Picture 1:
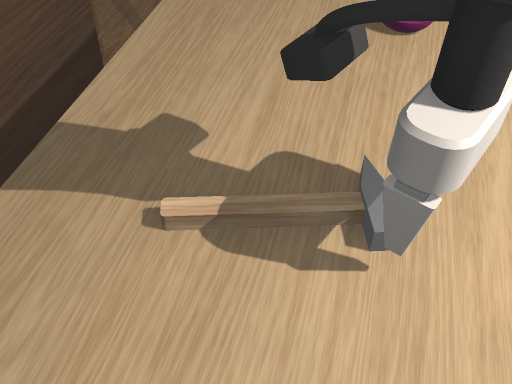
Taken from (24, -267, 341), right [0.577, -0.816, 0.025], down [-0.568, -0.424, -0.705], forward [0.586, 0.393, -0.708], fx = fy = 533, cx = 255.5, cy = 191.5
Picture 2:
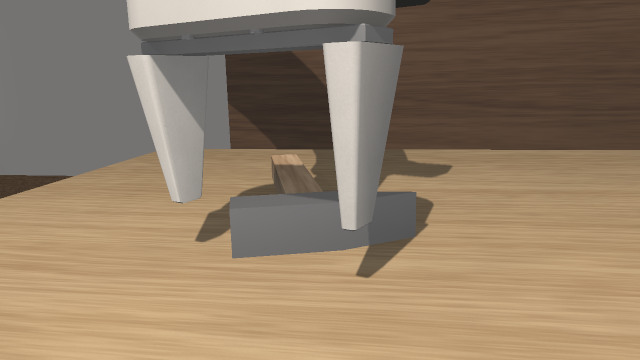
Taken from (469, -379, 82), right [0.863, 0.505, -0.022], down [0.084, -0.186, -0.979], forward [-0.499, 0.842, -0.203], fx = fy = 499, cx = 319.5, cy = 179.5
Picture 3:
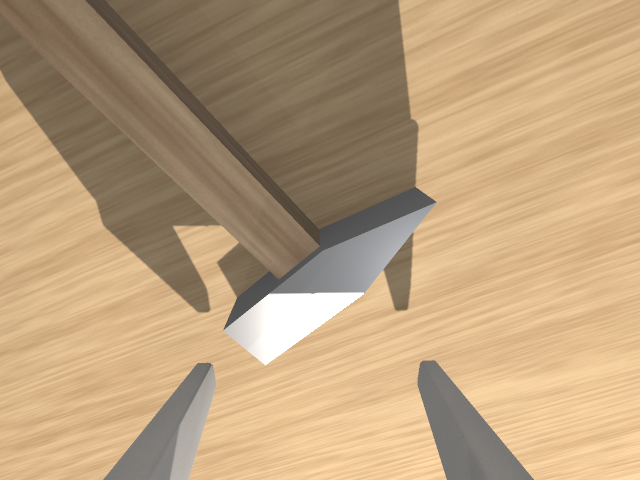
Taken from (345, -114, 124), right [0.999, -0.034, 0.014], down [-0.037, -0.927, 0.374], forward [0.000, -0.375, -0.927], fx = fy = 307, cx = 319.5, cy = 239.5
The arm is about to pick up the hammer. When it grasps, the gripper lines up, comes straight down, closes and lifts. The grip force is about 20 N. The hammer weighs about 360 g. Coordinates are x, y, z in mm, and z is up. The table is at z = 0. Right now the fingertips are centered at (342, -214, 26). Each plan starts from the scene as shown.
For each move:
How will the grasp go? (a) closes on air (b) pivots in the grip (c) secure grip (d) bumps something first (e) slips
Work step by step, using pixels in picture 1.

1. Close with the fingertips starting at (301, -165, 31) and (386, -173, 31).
Open fingertips: (342, 213) and (397, 161)
Their height above the table: 31 mm
Way in: clear.
Between the pads: nothing. They close 7 mm short of it.
Answer: a

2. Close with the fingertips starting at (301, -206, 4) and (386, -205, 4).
Open fingertips: (383, 259) and (423, 197)
Their height above the table: 4 mm
Way in: clear.
The fingers overlap it by 19 mm from their tips.
They meet a corner or a slope.
That's too steep for friction to hold.
Answer: e
